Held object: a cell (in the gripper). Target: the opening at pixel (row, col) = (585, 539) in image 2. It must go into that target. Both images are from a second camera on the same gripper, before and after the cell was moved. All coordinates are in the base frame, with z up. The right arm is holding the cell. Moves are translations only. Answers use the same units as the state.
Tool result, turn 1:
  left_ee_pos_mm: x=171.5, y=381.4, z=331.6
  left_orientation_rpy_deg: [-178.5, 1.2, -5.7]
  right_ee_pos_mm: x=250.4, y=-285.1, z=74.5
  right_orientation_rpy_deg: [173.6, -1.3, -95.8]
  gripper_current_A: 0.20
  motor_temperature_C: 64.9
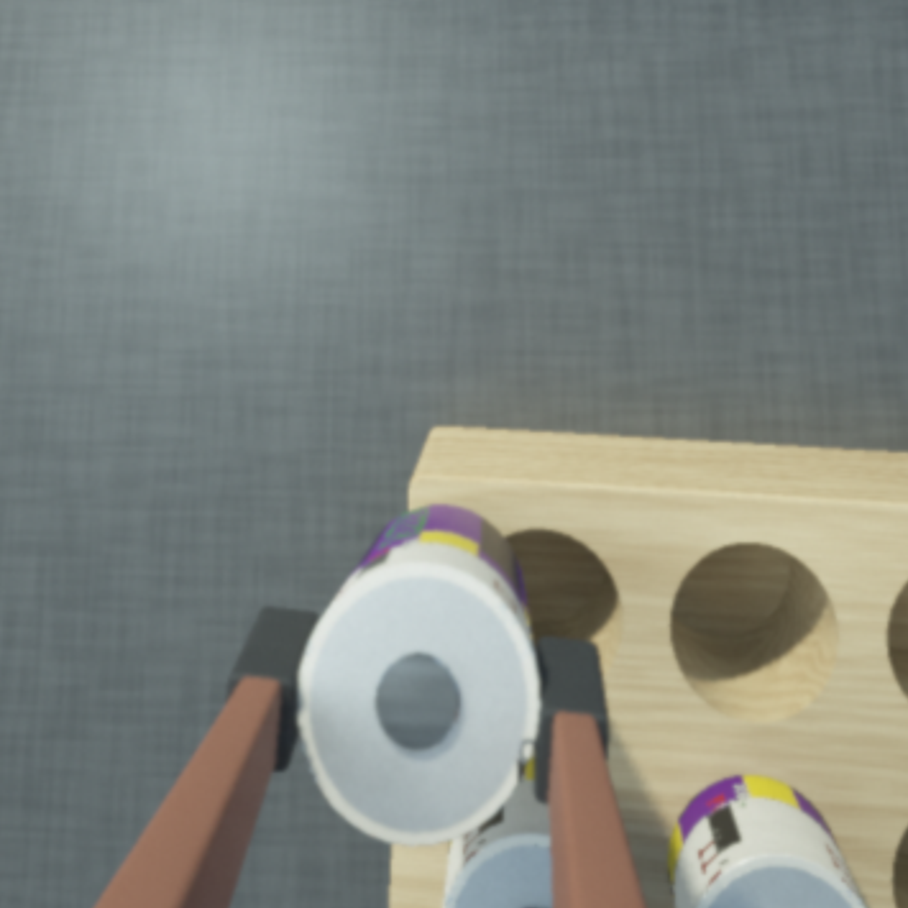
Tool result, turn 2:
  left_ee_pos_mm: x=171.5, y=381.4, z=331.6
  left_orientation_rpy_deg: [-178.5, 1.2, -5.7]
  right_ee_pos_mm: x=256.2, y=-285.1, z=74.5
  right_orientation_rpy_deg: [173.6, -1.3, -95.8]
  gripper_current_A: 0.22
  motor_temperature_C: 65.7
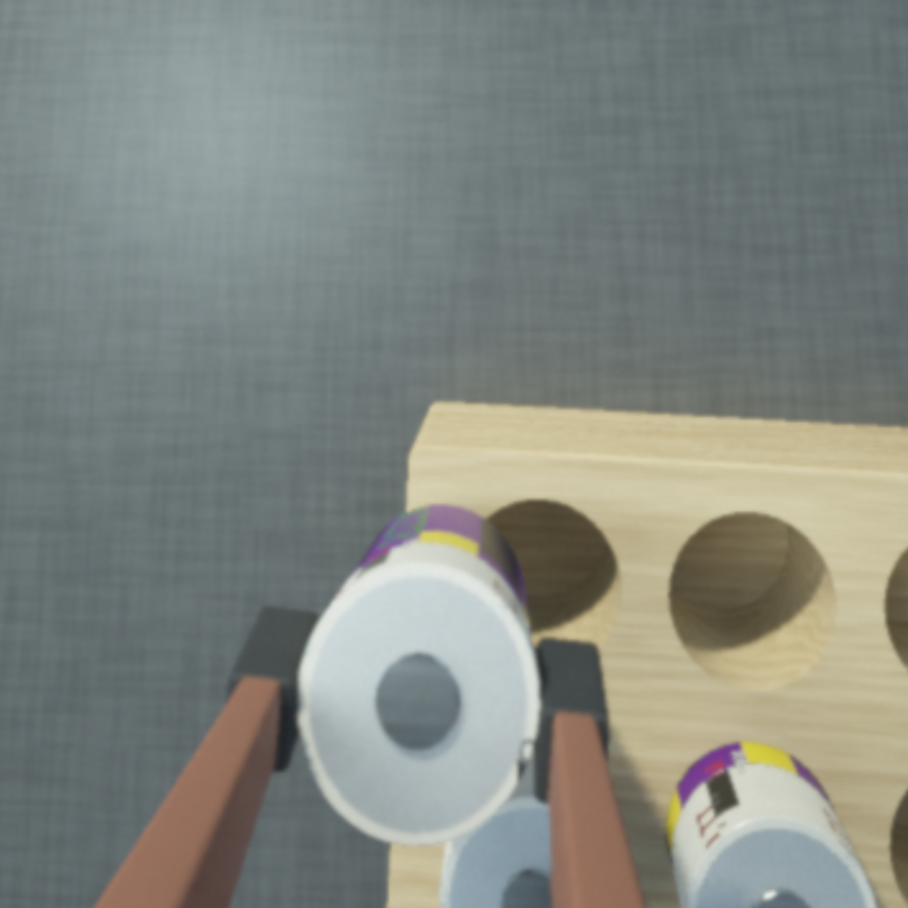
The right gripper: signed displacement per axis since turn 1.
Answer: x=5.8, y=0.0, z=0.0
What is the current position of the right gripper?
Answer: x=256.2, y=-285.1, z=74.5
